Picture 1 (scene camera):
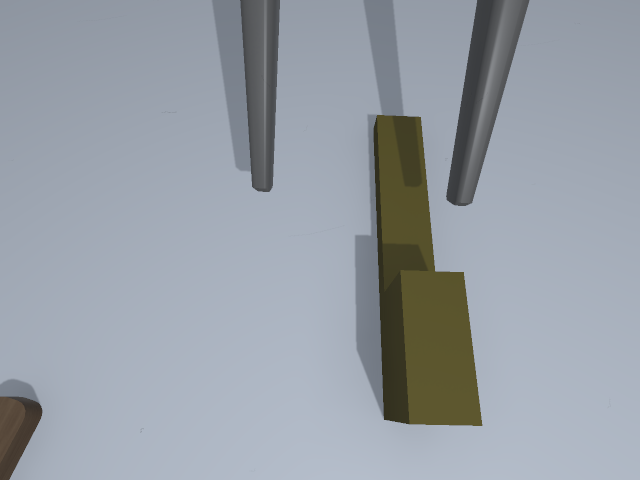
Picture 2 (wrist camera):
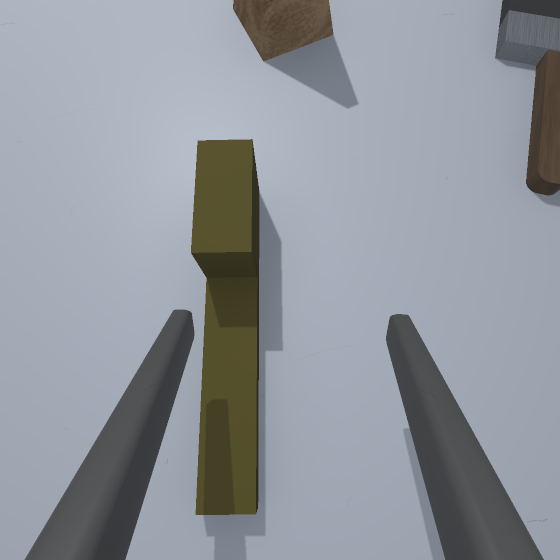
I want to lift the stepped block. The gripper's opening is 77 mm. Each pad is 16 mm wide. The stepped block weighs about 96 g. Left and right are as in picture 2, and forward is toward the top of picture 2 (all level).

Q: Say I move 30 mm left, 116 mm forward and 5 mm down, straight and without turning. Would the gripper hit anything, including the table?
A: No

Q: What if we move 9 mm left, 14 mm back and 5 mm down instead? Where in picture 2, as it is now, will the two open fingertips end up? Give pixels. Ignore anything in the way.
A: (172, 359) and (365, 364)

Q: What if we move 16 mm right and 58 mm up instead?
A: (203, 277) and (503, 283)

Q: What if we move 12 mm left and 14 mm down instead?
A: (173, 330) and (352, 334)

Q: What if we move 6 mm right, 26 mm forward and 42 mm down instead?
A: (227, 290) and (376, 293)

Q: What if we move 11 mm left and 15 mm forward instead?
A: (168, 287) and (357, 291)
